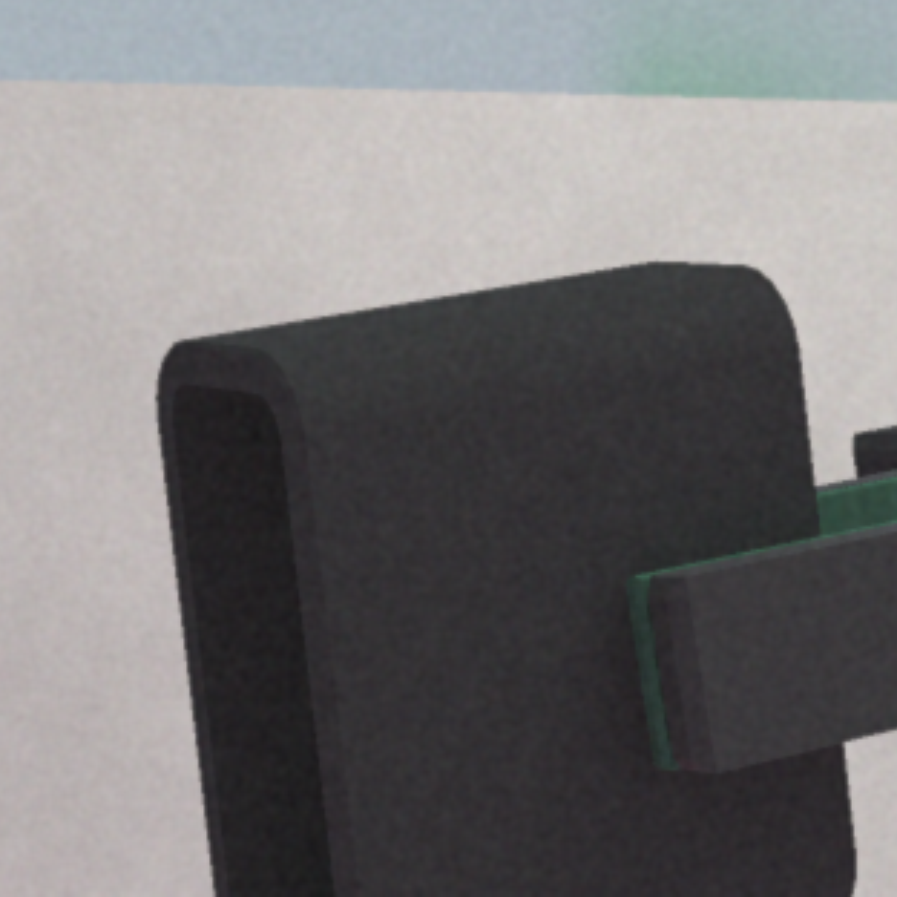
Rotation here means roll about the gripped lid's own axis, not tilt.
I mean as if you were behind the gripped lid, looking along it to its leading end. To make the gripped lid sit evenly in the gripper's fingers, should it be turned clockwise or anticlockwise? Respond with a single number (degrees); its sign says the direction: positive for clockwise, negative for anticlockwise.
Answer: 5
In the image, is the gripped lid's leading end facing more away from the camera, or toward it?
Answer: toward
